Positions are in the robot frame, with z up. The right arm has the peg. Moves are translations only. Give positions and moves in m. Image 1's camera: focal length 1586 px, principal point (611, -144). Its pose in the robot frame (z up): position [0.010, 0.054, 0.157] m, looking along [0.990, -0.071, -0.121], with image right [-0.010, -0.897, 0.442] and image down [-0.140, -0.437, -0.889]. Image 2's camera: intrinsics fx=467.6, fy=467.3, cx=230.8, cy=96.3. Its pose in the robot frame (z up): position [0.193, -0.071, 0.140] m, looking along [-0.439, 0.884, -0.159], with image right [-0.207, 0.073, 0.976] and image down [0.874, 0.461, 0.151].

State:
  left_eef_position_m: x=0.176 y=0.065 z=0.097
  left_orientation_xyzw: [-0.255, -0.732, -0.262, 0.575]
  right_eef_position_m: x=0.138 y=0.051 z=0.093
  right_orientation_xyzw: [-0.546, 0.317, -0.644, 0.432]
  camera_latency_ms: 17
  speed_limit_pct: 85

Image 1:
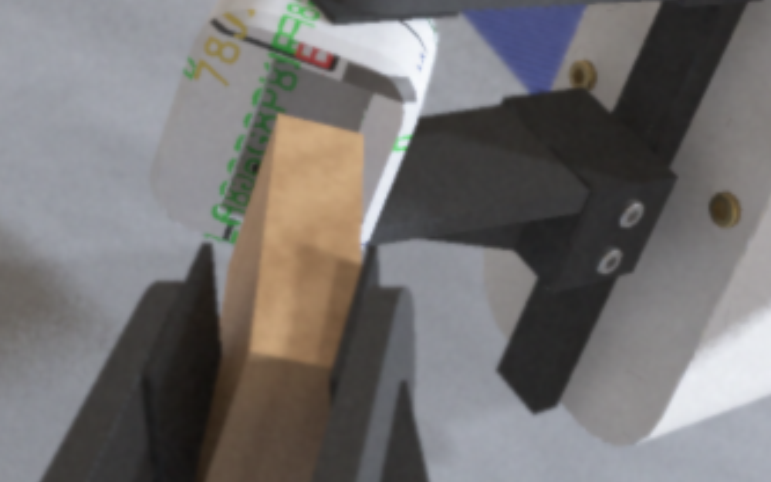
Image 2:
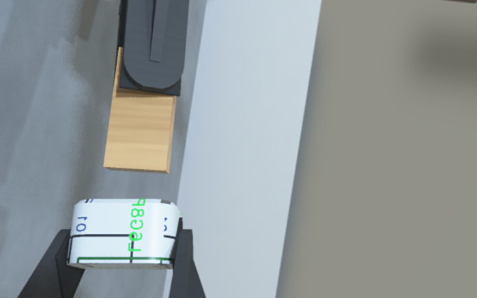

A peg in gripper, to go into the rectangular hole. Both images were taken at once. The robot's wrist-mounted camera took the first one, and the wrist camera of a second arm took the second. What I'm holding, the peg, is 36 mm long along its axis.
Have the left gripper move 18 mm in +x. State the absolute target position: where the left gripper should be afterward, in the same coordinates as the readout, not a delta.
x=0.194 y=0.065 z=0.097

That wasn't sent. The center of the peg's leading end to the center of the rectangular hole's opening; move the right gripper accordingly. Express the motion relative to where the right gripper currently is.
x=0.010 y=0.002 z=0.000
